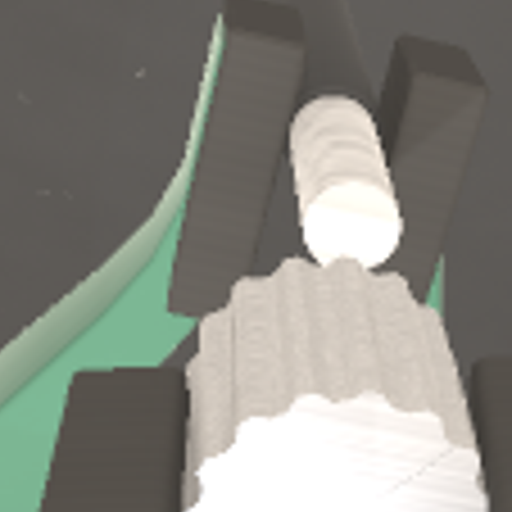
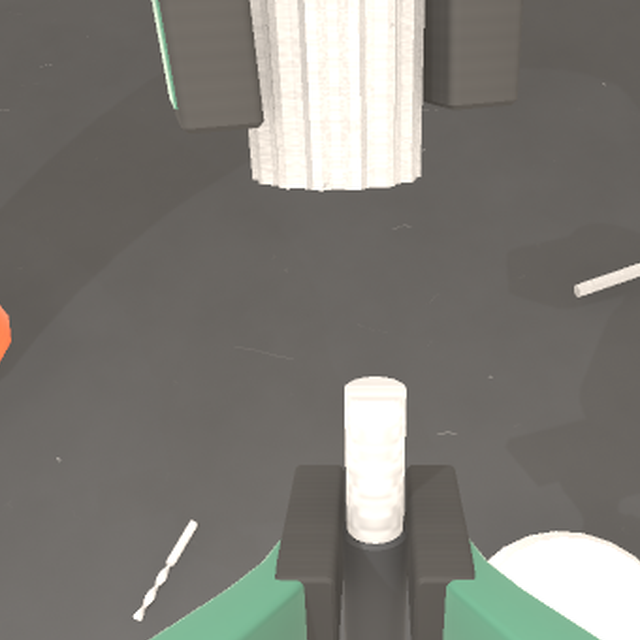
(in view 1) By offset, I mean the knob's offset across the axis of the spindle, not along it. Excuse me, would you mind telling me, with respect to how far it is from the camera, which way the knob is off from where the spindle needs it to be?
Too near the camera
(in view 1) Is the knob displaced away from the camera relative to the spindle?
No
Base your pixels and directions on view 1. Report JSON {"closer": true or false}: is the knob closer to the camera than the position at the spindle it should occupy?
{"closer": true}
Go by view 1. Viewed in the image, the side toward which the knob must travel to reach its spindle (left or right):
Right
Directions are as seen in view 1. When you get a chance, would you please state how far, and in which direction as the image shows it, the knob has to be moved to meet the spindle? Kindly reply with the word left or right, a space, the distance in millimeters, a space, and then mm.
right 5 mm
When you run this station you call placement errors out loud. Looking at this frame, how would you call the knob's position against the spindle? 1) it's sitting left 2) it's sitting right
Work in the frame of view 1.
1
